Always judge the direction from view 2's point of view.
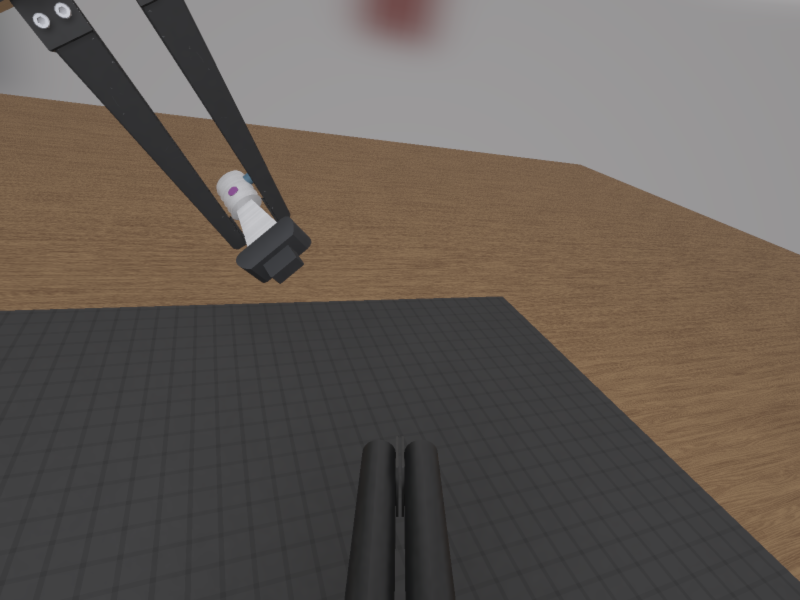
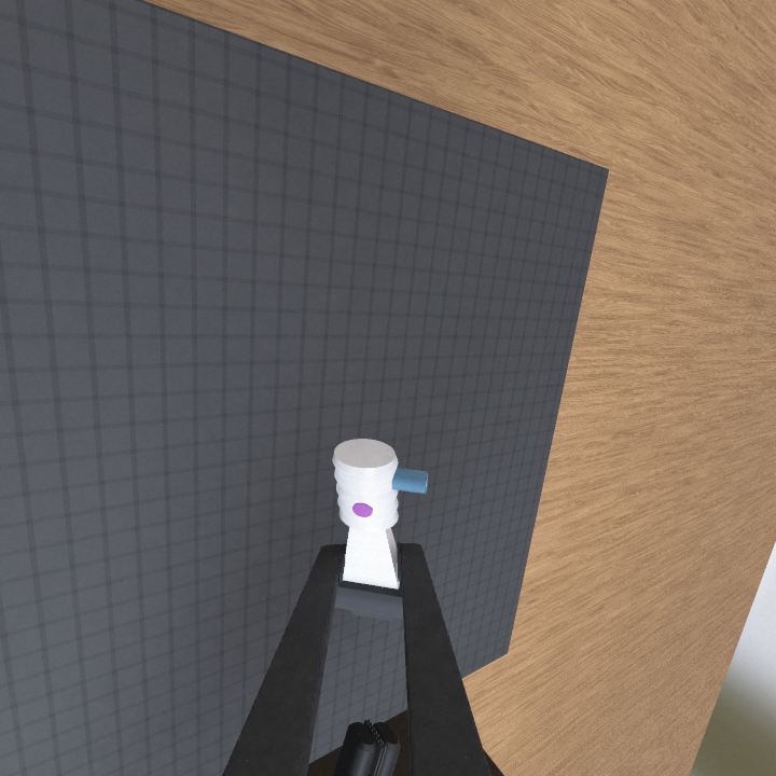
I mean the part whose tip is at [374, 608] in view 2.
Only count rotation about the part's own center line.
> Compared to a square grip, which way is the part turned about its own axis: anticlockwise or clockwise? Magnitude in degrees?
clockwise, 11°
